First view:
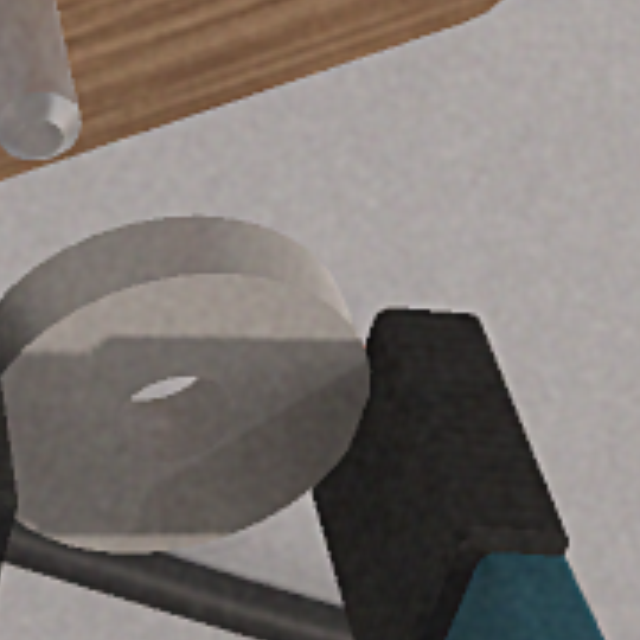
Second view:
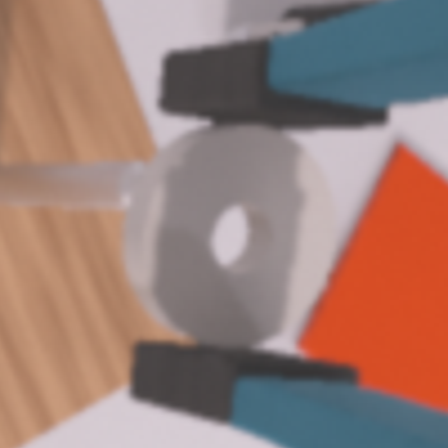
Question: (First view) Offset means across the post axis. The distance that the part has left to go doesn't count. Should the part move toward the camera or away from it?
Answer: toward
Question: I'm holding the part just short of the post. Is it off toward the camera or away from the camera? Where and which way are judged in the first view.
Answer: It's off away from the camera.
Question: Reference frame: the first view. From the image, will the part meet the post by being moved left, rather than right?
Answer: Yes
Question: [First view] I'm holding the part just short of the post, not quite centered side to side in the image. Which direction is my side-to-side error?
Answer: Rightward.
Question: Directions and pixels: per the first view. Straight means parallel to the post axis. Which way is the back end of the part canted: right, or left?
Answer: It's canted right.
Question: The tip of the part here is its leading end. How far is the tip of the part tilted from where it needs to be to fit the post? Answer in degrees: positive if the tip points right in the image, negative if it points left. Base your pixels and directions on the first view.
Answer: -4.5°
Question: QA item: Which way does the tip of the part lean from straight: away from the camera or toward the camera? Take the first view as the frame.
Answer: The tip leans 3.8° toward the camera.
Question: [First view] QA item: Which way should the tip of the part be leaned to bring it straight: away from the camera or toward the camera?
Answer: The tip should be leaned 3.8° away from the camera.
